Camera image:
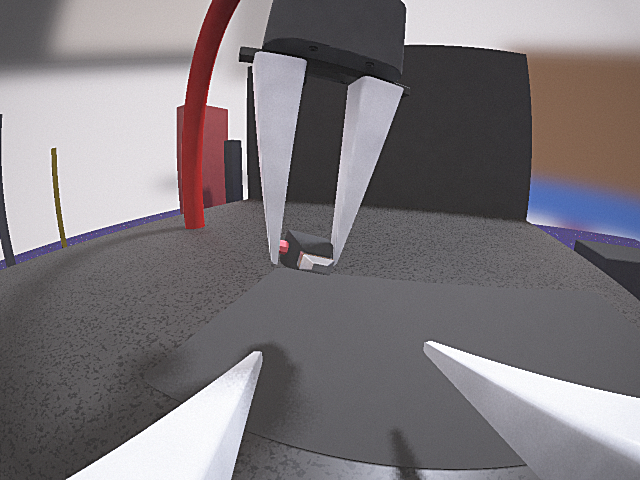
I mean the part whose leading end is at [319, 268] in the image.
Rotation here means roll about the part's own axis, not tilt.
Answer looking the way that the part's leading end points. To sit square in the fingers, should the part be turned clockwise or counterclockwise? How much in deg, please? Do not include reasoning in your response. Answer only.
clockwise, 10°
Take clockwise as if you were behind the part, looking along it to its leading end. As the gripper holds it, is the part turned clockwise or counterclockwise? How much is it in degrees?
counterclockwise, 10°
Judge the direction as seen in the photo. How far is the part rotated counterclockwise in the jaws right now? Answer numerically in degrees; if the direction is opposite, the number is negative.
-10
